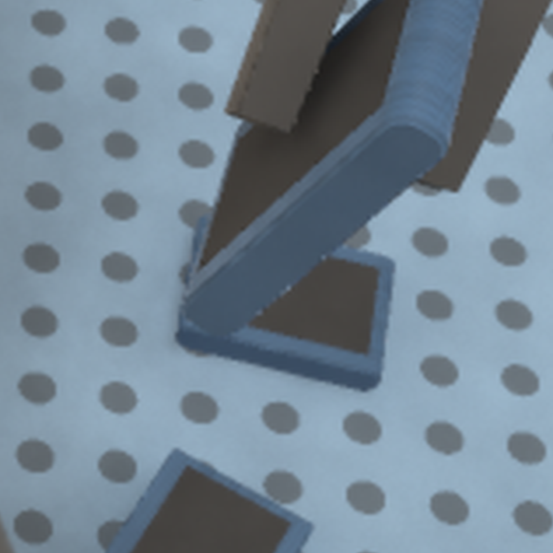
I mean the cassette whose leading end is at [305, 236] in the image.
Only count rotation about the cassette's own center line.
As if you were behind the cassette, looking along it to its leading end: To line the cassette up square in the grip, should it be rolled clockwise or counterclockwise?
Clockwise
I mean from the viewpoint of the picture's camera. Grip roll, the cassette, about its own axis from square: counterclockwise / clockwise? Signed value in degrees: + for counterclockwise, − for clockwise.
-15
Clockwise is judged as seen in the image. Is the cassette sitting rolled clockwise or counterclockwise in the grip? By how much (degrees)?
Clockwise, 15 degrees
